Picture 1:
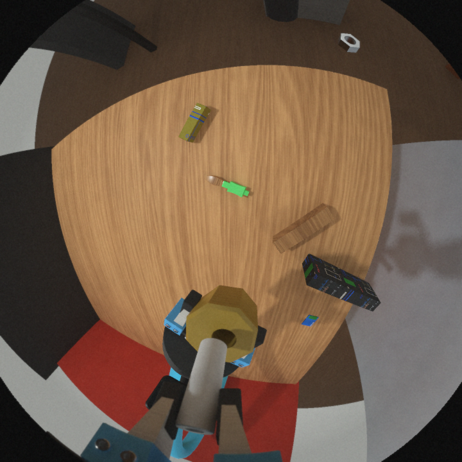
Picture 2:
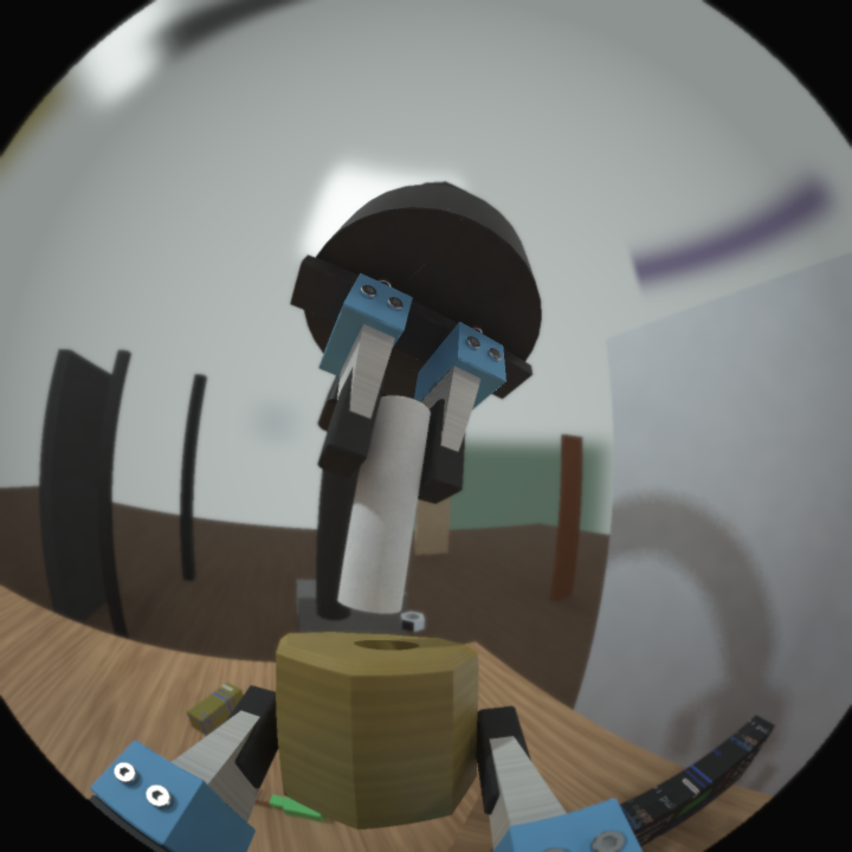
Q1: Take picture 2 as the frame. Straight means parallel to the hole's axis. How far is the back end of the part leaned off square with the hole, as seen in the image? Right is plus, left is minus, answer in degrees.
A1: 6°
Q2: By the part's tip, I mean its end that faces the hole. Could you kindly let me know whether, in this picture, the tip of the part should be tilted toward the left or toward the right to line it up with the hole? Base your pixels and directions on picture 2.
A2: The tip should be tilted toward the right.
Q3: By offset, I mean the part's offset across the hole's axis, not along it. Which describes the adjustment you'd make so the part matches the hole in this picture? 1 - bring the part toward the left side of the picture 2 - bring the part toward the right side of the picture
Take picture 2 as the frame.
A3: 2
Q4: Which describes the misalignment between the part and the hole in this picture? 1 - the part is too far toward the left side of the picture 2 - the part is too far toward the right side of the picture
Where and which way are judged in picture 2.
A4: 1
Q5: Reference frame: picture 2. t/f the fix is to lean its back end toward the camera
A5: false
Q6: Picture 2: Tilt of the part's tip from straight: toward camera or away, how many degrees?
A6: Away, 11°
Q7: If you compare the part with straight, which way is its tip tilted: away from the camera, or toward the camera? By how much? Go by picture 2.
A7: Away from the camera, 11 degrees
